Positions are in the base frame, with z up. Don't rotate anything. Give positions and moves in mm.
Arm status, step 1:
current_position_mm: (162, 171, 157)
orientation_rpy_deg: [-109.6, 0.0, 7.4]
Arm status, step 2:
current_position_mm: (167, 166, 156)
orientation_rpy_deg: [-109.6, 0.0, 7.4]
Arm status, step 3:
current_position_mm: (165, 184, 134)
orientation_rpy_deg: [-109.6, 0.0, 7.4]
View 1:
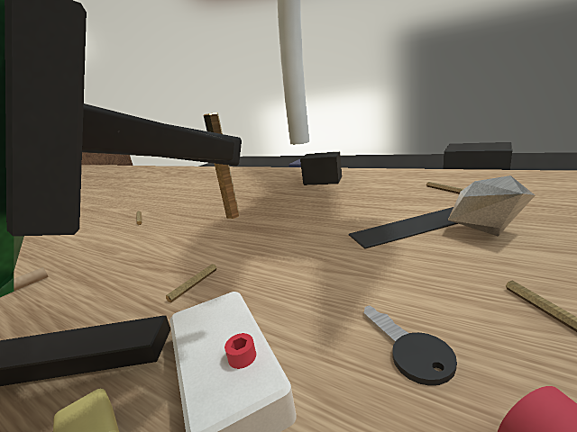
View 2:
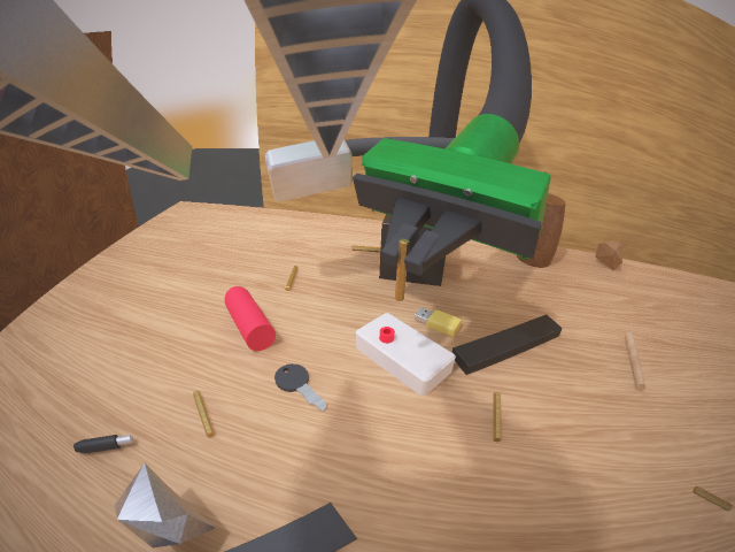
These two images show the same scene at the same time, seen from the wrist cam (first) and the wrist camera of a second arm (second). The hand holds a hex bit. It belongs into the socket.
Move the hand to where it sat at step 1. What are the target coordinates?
(162, 171, 157)
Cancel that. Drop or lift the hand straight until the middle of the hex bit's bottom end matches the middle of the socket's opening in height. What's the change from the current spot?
(0, 0, -41)
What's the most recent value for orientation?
[-109.6, 0.0, 7.4]
